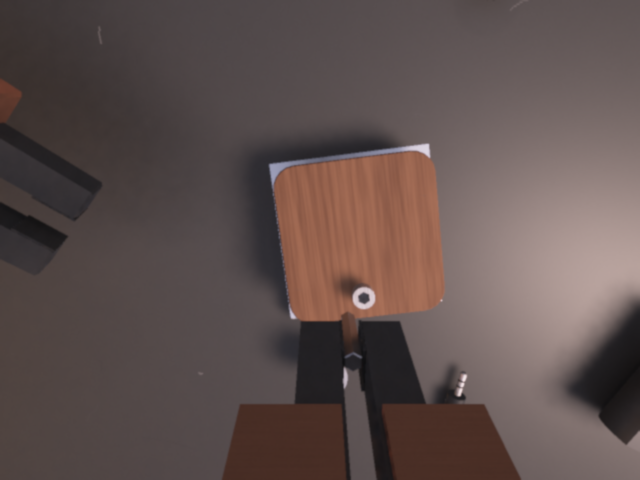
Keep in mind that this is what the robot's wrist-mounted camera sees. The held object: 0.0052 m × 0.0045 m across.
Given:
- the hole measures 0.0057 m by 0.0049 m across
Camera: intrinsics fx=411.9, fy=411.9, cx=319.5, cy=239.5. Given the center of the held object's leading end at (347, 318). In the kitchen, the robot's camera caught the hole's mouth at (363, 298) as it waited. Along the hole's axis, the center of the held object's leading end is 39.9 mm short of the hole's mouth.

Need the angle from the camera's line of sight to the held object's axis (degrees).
19 degrees
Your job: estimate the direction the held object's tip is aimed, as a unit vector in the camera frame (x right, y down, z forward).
[0.03, -0.13, 0.99]
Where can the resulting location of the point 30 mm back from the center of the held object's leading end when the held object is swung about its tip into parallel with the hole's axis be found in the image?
(353, 357)
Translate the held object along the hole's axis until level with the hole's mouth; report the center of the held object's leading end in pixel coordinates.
(343, 286)
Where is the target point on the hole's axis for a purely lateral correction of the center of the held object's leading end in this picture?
(374, 332)
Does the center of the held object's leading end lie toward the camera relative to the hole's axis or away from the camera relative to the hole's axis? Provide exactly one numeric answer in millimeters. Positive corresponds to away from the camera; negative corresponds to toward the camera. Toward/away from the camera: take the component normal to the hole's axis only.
-6.9
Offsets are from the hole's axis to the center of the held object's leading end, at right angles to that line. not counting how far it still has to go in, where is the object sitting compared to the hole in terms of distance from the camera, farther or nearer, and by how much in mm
nearer, 6.9 mm
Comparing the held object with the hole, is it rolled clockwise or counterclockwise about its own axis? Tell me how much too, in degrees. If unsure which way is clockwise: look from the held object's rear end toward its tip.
Clockwise, 7 degrees
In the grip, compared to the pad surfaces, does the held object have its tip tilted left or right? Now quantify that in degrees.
Right, 1 degree
